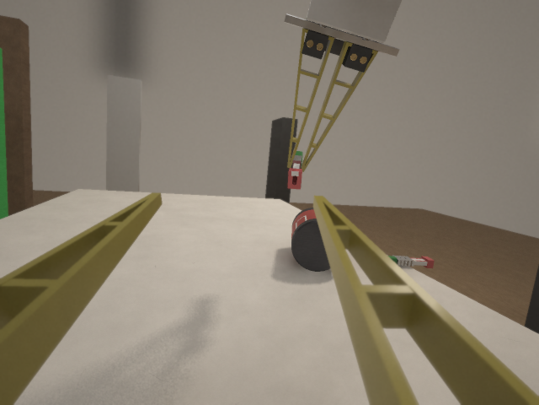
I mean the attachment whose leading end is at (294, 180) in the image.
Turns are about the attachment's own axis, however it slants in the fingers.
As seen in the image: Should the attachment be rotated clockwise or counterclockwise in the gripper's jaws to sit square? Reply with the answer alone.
clockwise
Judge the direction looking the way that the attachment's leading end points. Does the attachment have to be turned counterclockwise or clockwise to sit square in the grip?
counterclockwise
